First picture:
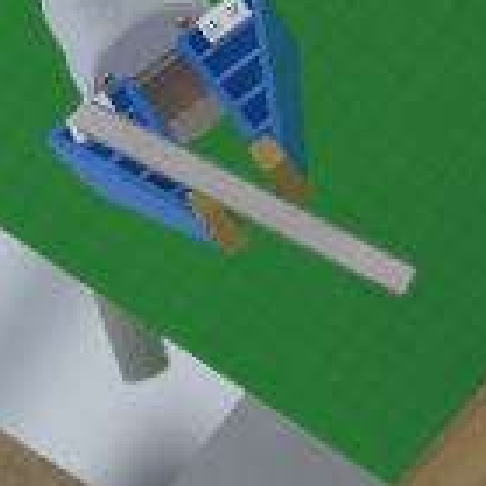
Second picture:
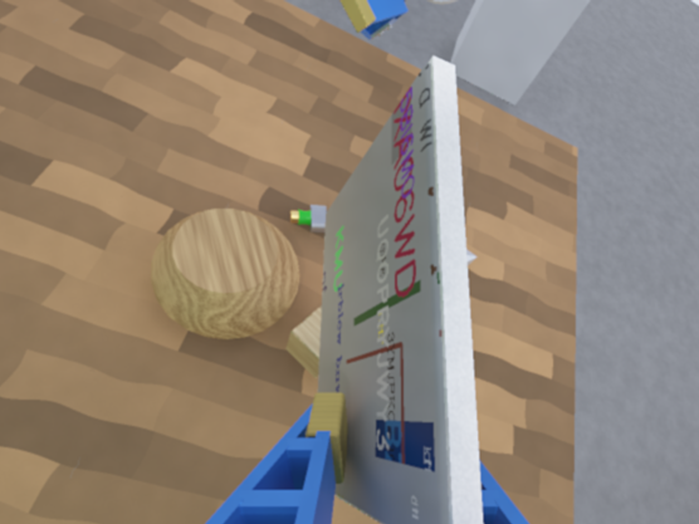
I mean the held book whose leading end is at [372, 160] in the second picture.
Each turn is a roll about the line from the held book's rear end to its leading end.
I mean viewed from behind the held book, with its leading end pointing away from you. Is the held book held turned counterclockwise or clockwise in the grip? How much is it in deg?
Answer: 26° clockwise
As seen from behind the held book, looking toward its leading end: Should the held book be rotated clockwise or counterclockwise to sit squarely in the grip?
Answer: Counterclockwise
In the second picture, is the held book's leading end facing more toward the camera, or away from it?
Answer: Away
